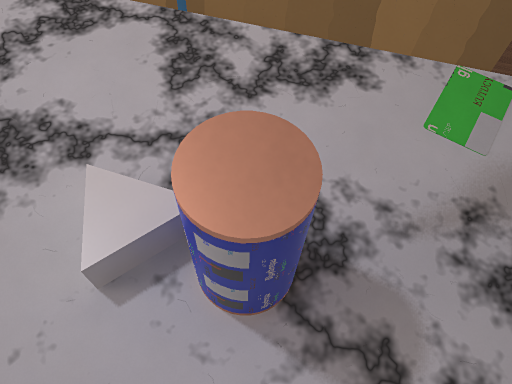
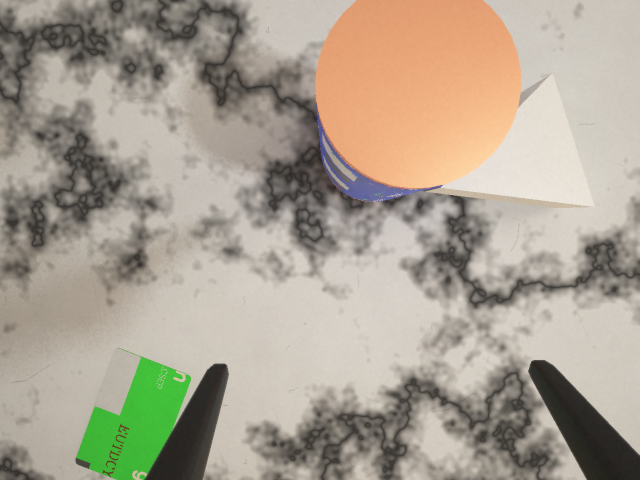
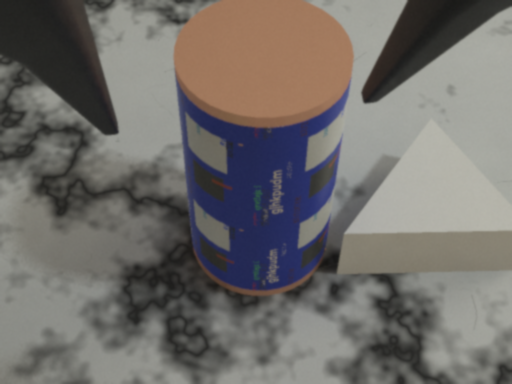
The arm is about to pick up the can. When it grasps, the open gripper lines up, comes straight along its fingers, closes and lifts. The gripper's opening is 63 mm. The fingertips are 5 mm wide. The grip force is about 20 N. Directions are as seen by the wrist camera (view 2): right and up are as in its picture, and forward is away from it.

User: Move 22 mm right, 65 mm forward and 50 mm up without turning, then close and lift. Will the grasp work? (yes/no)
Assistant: no

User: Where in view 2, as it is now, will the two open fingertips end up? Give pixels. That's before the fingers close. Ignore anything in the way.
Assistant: (326, 180) and (494, 177)

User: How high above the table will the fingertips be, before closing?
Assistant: 102 mm

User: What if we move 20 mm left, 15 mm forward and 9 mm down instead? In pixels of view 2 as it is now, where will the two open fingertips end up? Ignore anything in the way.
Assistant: (162, 384) and (415, 381)

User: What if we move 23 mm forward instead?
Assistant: (248, 341) and (482, 338)

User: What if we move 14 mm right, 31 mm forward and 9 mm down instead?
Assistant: (301, 365) and (520, 363)
